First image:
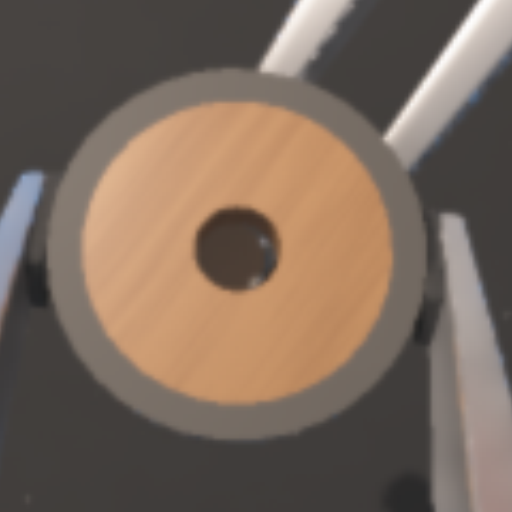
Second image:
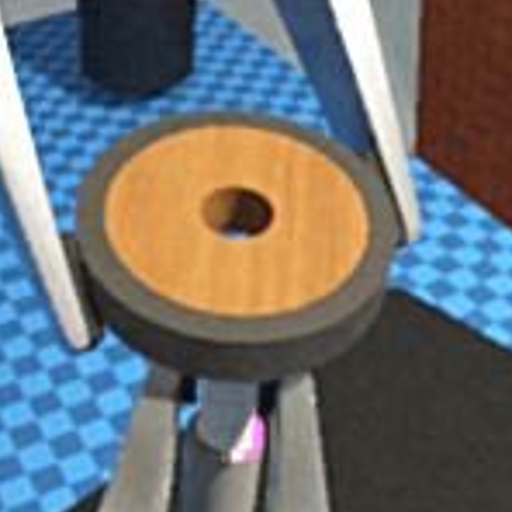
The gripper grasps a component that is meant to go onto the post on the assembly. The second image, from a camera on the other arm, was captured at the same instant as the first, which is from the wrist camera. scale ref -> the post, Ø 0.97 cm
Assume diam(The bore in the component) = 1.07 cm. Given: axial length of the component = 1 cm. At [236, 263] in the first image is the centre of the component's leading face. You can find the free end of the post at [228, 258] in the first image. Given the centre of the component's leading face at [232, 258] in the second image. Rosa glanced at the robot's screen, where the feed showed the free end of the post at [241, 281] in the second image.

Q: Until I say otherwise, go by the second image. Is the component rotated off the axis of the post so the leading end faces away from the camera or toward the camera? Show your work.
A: Leading end at [232, 258]
10 mm back along its center line: [237, 210]
If it were straight, that would be at [238, 203]
The difference has a component of 5.8 px toward the camera
At about 4.14 px/mm, that's 5.8 / 4.14 = 1.4 mm
Its tail end leans asin(1.4 / 10) = 8° that way, so its leading end points away from the camera
Final answer: Away

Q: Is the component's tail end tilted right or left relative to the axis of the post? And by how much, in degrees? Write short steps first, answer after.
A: Leading end at [232, 258]
10 mm back along its center line: [237, 210]
If it were straight, that would be at [238, 203]
The difference has a component of 0.0 px left
At about 6.98 px/mm, that's 0.0 / 6.98 = 0.0 mm
Its tail end leans asin(0.0 / 10) = 0° that way
Final answer: 0°
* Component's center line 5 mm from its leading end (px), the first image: [236, 256]
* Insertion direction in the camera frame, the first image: [-0.02, 0.26, 0.96]
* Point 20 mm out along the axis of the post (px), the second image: [253, 172]
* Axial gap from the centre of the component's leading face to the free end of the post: 4.2 mm
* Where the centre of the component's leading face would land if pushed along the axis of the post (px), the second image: [230, 279]
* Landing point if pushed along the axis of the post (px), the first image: [238, 266]

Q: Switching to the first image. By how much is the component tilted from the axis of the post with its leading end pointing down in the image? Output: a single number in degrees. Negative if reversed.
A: 7

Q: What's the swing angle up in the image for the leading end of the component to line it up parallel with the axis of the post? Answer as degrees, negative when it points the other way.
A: 7

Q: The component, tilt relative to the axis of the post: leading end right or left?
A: Left

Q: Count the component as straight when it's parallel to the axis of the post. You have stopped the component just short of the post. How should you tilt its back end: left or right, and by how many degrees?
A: Left, 5°
